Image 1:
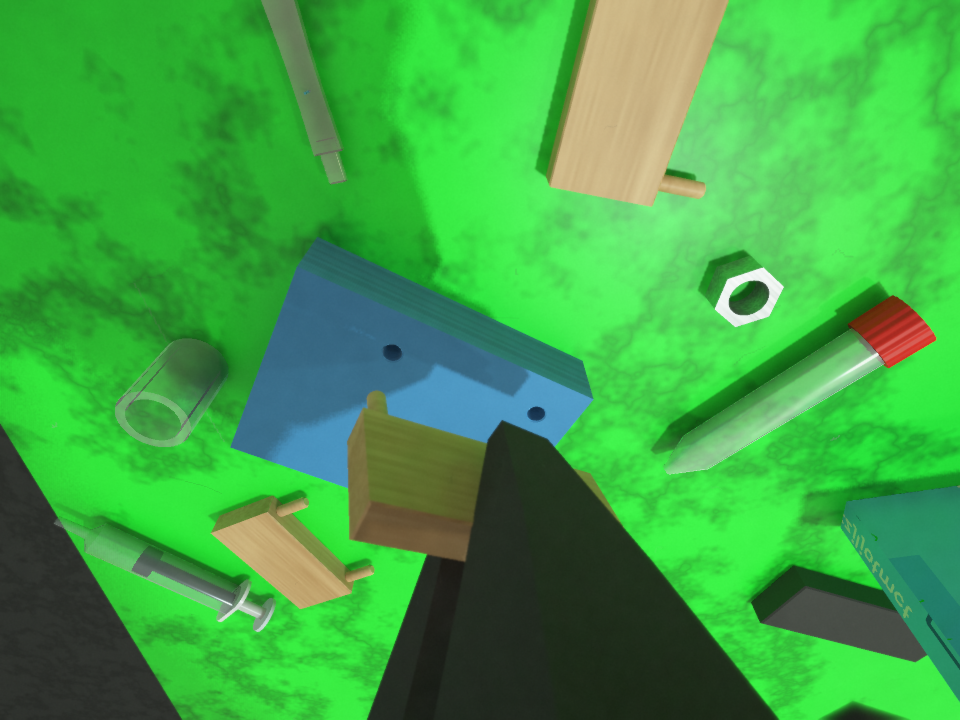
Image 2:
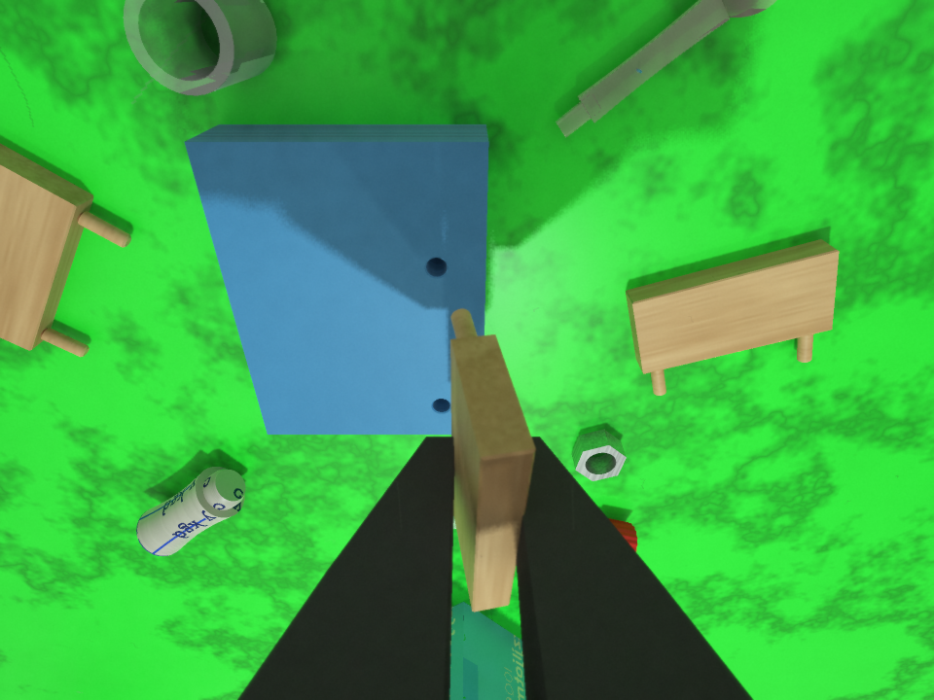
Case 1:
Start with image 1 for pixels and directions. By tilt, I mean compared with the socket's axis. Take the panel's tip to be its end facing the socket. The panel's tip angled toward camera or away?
away
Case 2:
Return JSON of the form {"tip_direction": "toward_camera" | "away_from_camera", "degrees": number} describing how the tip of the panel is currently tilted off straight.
{"tip_direction": "away_from_camera", "degrees": 6}
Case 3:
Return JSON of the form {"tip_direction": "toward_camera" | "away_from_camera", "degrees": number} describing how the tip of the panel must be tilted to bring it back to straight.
{"tip_direction": "toward_camera", "degrees": 6}
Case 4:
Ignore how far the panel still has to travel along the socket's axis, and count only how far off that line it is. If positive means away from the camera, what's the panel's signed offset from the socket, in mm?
-6.6 mm
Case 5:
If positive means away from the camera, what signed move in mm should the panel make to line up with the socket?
+6.6 mm
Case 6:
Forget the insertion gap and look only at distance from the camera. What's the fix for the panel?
Move it away from the camera.
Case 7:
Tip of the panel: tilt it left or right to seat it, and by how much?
Right by 13°
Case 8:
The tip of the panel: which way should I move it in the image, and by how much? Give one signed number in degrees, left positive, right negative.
-13°
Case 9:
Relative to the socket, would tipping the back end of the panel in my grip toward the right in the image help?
No
